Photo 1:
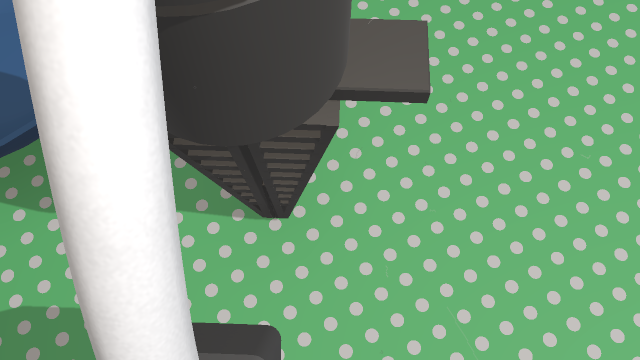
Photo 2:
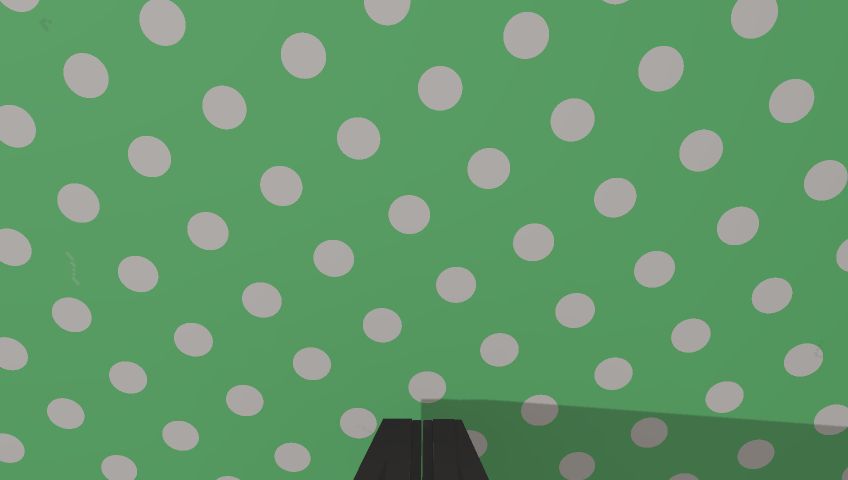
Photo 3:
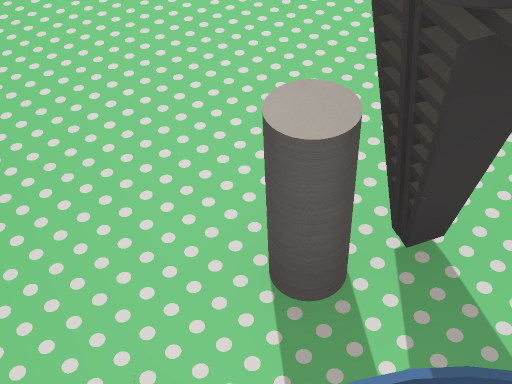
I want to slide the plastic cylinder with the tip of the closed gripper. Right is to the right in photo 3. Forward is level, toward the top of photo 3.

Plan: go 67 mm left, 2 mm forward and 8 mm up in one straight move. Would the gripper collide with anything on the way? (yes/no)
yes
